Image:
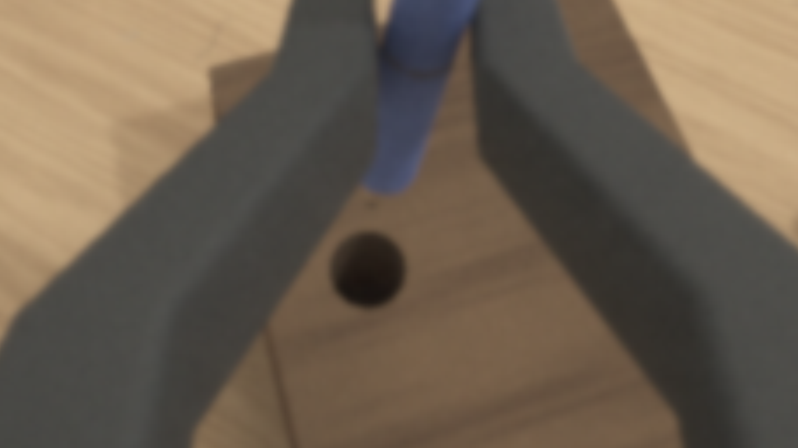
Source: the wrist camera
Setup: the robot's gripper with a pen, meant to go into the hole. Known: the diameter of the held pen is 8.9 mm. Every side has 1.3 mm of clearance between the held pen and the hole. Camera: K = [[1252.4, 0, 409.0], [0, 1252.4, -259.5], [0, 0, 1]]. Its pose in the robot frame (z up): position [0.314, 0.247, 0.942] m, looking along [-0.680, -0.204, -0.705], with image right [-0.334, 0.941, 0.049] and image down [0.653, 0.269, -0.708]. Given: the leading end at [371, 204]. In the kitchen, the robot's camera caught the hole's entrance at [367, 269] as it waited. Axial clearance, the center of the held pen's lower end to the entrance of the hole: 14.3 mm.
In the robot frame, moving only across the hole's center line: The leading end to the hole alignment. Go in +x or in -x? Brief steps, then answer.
Move right ≈ 0.1 mm, along [-0.30, 0.95, 0.00]
Move away from the camera ≈ -3.1 mm, along [-0.95, -0.30, 0.00]
x: 0.1 × -0.3 + -3.1 × -0.95 = 2.9 mm
=> +x
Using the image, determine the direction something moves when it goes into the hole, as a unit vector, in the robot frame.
[0.00, 0.00, -1.00]
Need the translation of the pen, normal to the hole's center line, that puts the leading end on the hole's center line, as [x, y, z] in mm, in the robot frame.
[2.9, 1.0, 0.0]
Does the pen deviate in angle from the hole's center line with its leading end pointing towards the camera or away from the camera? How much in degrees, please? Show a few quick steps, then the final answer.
Leading end at [371, 204]
30 mm back along its center line: [402, 101]
If it were straight, that would be at [378, 94]
The difference has a component of 4.9 px towards the camera
At about 7.45 px/mm, that's 4.9 / 7.45 = 0.7 mm
Its tail end leans asin(0.7 / 30) = 1° that way, so its leading end points away from the camera
=> Away, 1 degree
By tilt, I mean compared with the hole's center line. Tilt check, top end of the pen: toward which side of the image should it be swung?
Left
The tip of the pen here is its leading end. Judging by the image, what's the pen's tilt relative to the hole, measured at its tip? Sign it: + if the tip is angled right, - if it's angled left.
-6°
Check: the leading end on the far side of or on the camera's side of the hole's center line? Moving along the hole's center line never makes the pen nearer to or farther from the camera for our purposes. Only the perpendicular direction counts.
Far side
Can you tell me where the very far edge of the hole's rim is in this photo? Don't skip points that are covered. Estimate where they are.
[370, 230]
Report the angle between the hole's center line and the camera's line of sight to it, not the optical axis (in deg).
22 degrees
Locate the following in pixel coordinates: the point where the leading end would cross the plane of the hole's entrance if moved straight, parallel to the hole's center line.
[368, 248]
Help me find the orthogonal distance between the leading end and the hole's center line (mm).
3.1 mm
